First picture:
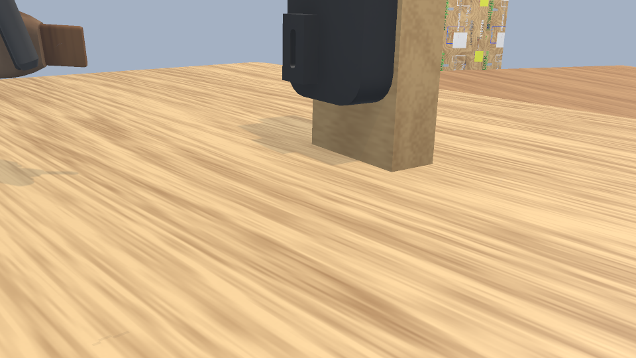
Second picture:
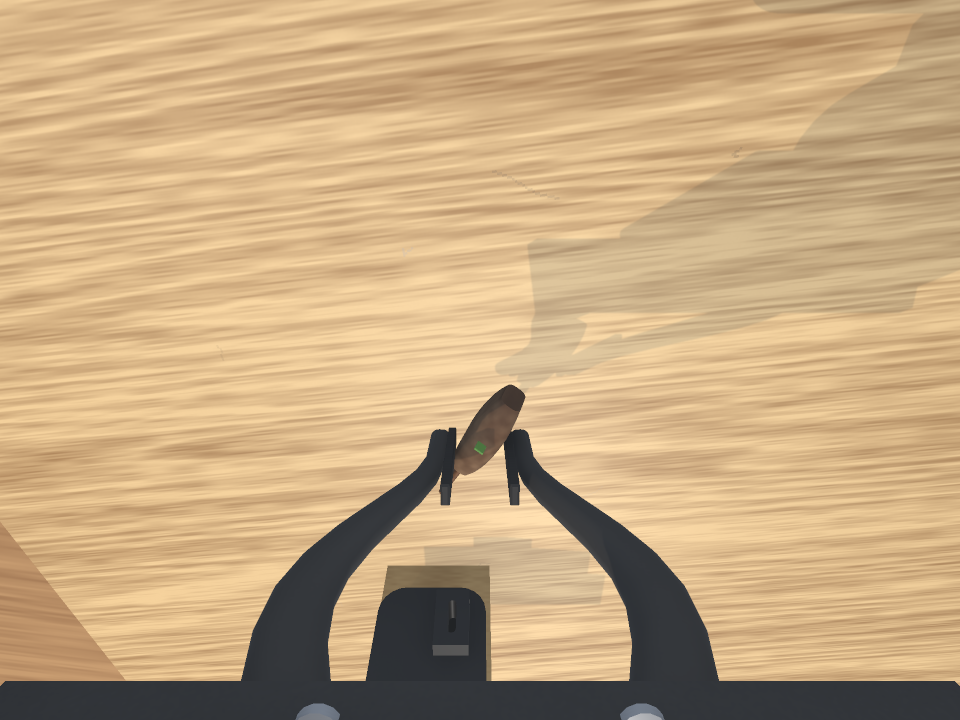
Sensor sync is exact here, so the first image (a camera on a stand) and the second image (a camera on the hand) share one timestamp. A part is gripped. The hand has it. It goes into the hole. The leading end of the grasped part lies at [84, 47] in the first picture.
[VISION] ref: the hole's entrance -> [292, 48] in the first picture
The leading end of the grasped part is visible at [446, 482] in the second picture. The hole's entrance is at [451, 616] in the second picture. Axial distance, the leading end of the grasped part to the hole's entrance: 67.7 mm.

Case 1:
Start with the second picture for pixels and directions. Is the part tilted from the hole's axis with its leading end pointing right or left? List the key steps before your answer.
Leading end at [446, 482]
30 mm back along its center line: [499, 416]
If it were straight, that would be at [442, 400]
The difference has a component of 55.5 px right
At about 3.63 px/mm, that's 55.5 / 3.63 = 15.3 mm
Its back end leans asin(15.3 / 30) = 31° that way, so its leading end points left
Answer: left
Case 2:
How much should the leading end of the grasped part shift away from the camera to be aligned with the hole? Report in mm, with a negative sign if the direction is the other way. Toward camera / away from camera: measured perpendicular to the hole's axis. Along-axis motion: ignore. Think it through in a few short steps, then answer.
The second picture: leading end at [446, 482], hole at [451, 616]
The first picture: leading end at [84, 47], hole at [292, 48]
Let g be the gap along the axis, d the offset away from the second picture's camera, and s the offset to the right in the second picture
s ≈ 0.0 mm
In the second picture it looks 36.5 mm out along the axis: 0.57 g + 0.82 d = 36.5
In the first picture it looks 56.1 mm out along the axis: 0.83 g + 0.01 d + 0.56 s = 56.1
Solving: g = 67.6 mm, d = -2.5 mm
Answer: 2.5
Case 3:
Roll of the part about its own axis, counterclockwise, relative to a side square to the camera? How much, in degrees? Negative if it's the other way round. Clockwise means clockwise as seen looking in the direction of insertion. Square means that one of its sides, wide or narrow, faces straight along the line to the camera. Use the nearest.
7
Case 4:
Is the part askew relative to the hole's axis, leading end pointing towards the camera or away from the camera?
away
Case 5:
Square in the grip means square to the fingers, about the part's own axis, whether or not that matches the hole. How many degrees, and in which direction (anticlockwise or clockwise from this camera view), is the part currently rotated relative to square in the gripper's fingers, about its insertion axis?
18°, clockwise
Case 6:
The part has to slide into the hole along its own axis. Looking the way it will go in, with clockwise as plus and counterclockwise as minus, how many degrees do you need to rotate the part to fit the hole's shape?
-17°
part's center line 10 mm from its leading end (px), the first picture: [45, 45]
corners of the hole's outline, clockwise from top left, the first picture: [290, 28], [295, 29], [295, 68], [289, 67]
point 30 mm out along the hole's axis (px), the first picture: [211, 51]
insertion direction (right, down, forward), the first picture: [0.81, -0.15, 0.57]
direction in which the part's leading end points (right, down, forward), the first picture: [0.99, 0.03, 0.11]
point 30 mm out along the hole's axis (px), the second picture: [449, 560]
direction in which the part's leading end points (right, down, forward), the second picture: [-0.52, 0.72, 0.47]
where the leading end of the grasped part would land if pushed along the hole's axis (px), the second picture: [452, 622]
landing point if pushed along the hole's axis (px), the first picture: [292, 41]
